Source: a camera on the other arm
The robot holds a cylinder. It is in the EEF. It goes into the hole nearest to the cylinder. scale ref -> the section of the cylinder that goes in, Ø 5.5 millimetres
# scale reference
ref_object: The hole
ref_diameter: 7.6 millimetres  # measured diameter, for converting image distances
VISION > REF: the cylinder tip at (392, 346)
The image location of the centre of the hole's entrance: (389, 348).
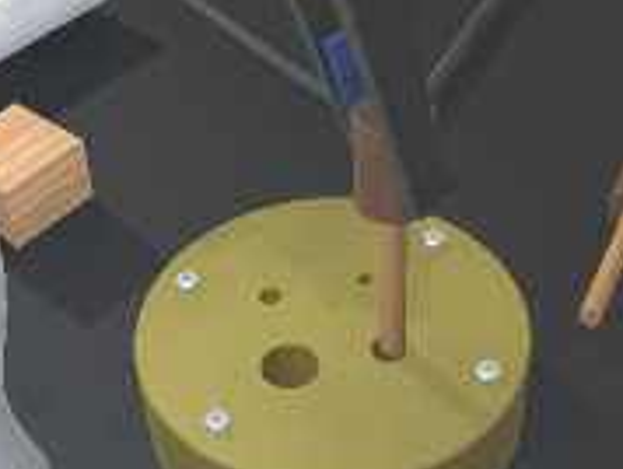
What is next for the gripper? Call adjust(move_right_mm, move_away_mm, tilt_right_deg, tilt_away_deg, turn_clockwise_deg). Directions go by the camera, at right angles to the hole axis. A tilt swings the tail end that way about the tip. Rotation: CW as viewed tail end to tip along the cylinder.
adjust(-0.7, -0.4, 0, 0, 0)
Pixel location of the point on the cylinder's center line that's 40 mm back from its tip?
(394, 207)
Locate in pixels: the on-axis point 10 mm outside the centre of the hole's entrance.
(389, 316)
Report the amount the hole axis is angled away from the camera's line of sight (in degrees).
43 degrees
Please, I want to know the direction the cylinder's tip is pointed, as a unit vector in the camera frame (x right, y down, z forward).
[0.02, 0.67, 0.75]
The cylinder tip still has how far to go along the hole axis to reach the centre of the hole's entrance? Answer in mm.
0.2 mm
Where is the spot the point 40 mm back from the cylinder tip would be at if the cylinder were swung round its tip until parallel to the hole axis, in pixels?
(394, 207)
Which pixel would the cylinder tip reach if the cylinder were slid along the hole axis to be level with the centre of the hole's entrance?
(392, 346)
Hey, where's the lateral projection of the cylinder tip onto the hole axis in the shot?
(389, 347)
